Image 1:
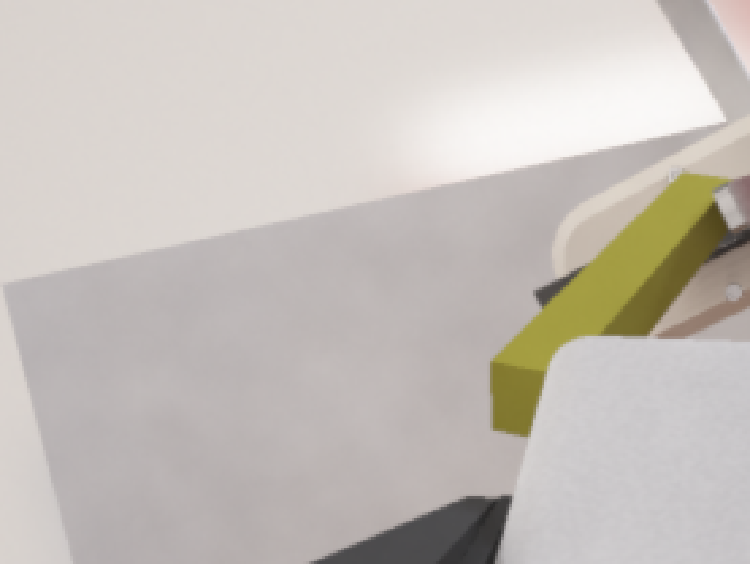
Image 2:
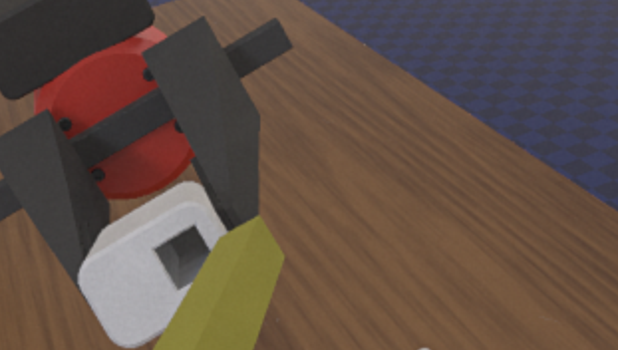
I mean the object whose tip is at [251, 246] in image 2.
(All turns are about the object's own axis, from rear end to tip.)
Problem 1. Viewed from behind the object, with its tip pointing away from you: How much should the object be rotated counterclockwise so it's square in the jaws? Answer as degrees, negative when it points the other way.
-32
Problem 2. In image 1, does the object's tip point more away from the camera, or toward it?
toward
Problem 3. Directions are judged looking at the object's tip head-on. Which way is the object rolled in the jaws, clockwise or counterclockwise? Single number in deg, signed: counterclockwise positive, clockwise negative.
-32
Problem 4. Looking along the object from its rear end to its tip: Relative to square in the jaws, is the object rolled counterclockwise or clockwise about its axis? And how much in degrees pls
counterclockwise, 32 degrees
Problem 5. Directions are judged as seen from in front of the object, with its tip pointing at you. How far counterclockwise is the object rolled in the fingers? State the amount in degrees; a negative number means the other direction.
-32
